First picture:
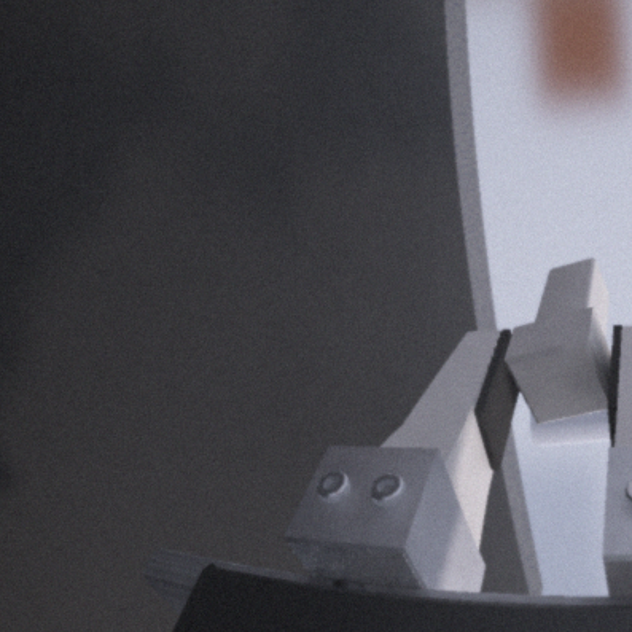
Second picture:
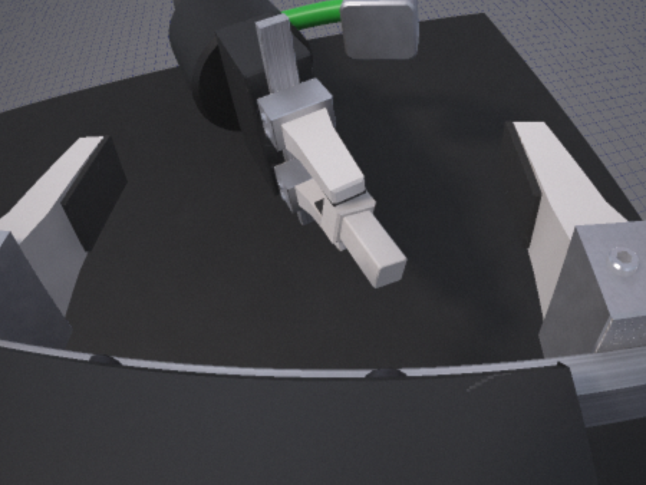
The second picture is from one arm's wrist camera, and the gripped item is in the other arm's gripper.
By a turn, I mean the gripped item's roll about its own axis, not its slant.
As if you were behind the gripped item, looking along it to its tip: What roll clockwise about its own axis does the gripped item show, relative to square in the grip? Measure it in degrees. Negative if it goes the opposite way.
-14
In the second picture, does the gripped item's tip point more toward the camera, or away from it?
toward
